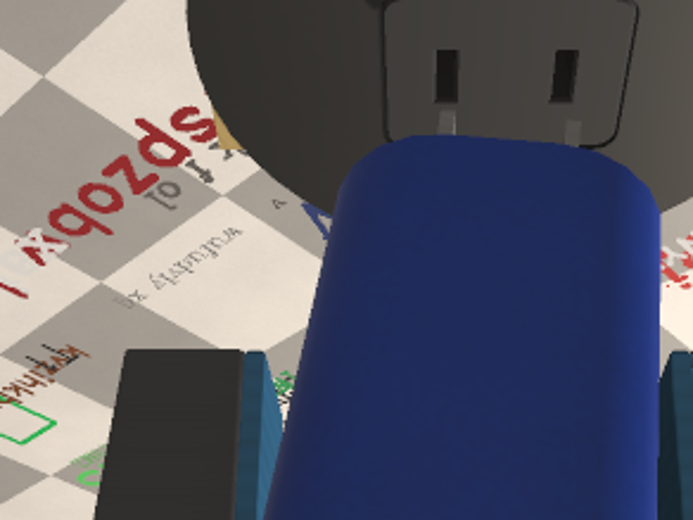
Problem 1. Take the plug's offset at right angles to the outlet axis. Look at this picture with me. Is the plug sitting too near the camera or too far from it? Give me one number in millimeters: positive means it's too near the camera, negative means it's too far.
+1.1 mm
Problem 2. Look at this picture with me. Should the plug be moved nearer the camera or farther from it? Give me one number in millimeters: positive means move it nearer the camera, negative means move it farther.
-1.1 mm
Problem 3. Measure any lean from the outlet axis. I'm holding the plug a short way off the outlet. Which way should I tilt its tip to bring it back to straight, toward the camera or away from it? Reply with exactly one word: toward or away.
toward
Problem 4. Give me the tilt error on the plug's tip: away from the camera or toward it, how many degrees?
Away from the camera, 6.1°
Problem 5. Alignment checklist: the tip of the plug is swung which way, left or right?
right
